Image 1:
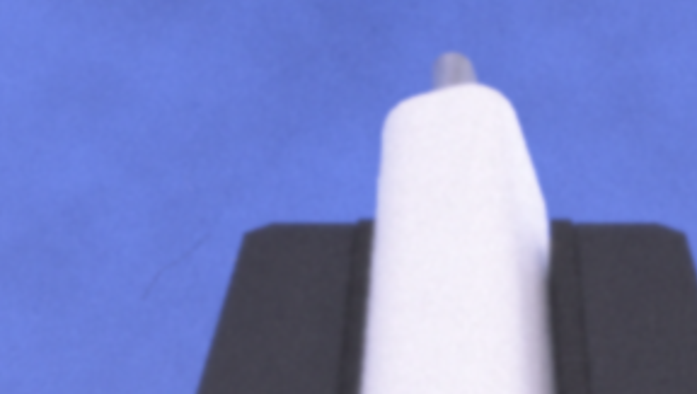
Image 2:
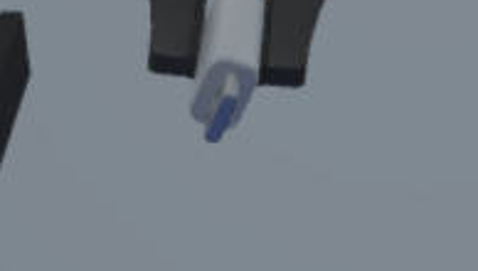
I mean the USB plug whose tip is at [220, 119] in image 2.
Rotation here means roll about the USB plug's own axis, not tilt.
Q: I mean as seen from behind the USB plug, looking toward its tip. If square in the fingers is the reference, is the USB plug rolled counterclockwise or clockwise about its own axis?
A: counterclockwise
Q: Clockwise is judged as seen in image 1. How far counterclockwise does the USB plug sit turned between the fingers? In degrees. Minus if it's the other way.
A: +17
